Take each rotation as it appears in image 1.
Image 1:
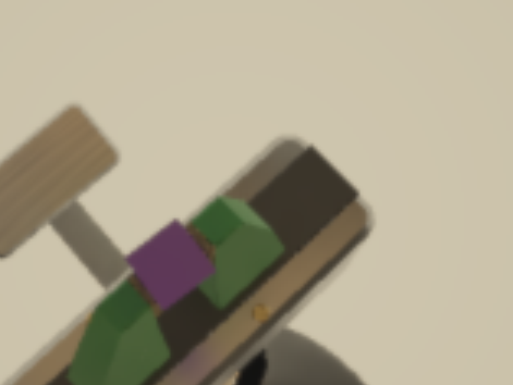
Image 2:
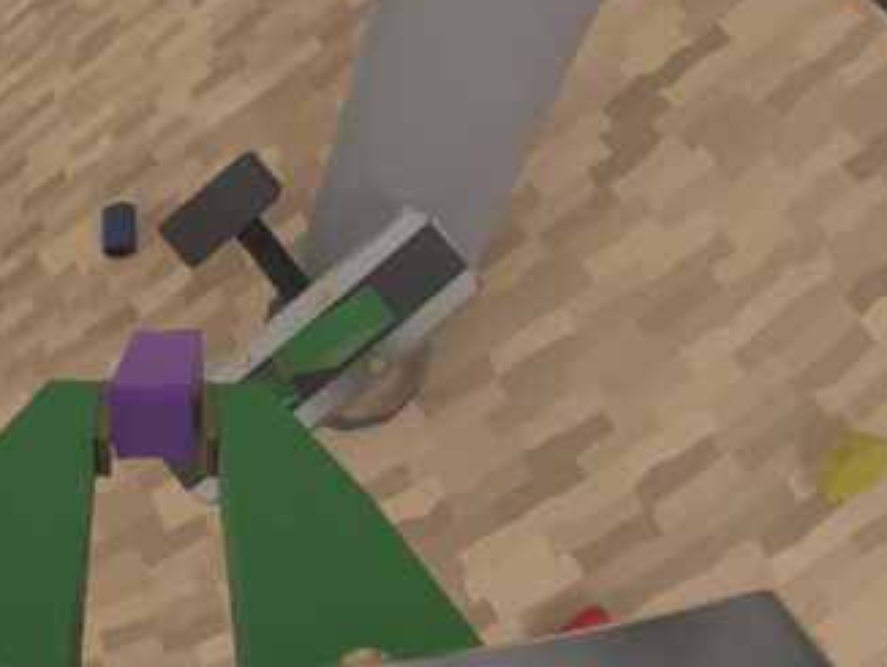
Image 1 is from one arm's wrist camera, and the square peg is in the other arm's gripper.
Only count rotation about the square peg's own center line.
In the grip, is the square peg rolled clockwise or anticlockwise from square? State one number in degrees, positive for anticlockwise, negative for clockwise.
-5
